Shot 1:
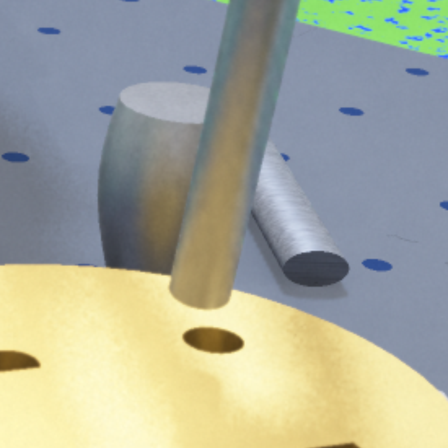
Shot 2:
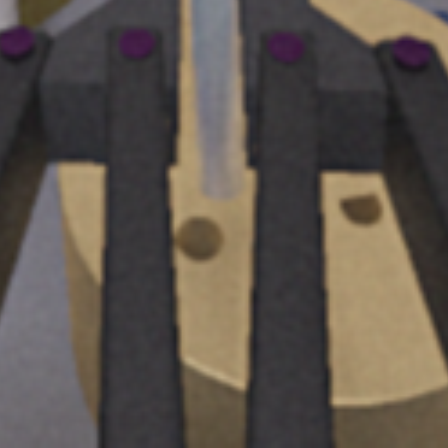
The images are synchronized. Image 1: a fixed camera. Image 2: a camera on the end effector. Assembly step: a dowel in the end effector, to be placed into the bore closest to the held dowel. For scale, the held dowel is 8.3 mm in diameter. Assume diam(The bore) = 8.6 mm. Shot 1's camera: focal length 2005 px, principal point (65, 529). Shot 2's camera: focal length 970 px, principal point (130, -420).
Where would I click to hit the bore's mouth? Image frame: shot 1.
(213, 340)
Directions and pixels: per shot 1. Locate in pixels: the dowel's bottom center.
(199, 292)
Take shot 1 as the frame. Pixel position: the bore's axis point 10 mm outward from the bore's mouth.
(223, 272)
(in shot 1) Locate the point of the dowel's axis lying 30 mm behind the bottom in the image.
(245, 88)
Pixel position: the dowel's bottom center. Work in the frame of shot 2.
(221, 183)
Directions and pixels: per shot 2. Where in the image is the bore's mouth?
(199, 238)
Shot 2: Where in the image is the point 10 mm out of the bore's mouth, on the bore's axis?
(198, 194)
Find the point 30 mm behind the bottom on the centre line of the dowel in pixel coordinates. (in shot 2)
(214, 23)
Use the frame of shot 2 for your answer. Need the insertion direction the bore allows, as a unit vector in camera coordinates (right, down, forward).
[0.04, 0.95, 0.30]
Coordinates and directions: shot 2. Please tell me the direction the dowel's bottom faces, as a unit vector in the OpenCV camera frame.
[0.05, 0.99, 0.12]
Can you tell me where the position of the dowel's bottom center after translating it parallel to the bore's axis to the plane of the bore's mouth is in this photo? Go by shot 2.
(221, 220)
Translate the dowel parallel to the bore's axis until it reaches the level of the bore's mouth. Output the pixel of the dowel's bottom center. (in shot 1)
(191, 351)
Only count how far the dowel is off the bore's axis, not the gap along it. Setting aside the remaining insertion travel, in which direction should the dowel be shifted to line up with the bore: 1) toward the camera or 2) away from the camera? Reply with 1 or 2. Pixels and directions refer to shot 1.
2
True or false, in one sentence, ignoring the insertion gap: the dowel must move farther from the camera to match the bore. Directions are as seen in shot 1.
True, it must move farther from the camera.
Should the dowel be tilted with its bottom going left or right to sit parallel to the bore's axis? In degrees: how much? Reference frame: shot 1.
right, 4°
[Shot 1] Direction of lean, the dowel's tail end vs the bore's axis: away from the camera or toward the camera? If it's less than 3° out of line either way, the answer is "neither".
toward
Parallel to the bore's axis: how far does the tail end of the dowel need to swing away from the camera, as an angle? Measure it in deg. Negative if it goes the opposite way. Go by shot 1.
+9
